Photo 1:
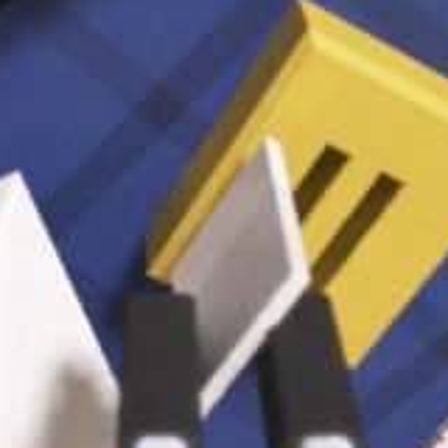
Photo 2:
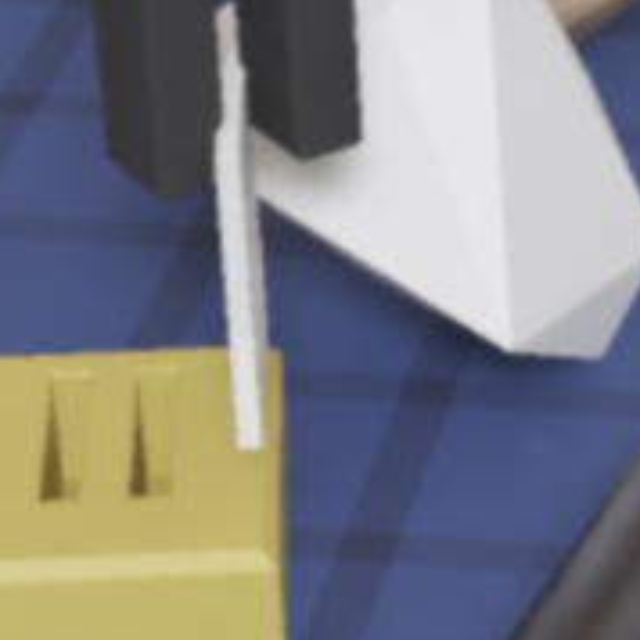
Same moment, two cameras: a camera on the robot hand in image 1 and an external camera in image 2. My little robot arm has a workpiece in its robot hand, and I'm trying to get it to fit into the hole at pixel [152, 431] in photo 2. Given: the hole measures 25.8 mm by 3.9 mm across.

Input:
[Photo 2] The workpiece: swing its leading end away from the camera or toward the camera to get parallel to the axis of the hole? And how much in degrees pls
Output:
0 degrees
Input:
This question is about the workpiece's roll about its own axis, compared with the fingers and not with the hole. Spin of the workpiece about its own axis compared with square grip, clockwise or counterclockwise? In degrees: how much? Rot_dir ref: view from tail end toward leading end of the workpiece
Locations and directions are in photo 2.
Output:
Clockwise, 30 degrees
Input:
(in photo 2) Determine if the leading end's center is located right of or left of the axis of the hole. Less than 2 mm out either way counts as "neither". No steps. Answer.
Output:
Right
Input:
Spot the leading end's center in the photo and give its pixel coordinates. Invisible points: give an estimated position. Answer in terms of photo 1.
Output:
[223, 208]
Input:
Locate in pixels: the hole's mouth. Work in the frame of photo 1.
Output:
[288, 222]
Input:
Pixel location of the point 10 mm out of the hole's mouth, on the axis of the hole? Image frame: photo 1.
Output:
[296, 261]
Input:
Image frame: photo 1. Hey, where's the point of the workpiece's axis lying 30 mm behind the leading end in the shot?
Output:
[238, 346]
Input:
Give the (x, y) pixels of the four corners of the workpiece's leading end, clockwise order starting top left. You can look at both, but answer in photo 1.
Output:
[265, 136], [278, 143], [185, 275], [172, 269]
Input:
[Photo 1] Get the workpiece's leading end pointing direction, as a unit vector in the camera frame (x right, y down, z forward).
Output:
[-0.01, -0.47, 0.88]
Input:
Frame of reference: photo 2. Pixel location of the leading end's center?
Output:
[253, 389]
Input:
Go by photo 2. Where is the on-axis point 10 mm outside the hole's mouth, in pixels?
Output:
[144, 344]
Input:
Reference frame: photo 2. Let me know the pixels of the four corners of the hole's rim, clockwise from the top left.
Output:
[137, 370], [175, 368], [168, 495], [128, 496]
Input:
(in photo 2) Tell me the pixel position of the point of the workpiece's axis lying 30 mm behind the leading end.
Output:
[232, 121]
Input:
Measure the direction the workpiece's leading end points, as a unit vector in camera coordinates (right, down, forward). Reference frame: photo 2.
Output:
[0.00, 0.83, 0.55]
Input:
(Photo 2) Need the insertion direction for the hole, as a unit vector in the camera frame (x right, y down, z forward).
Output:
[0.00, 0.83, 0.55]
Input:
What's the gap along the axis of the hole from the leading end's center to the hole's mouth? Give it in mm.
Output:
4.0 mm
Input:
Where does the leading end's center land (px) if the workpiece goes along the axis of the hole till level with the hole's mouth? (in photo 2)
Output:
[256, 423]
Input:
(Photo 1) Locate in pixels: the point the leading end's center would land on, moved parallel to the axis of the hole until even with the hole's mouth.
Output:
[222, 194]
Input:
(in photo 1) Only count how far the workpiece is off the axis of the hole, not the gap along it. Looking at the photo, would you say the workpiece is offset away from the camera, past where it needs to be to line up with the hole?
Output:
No
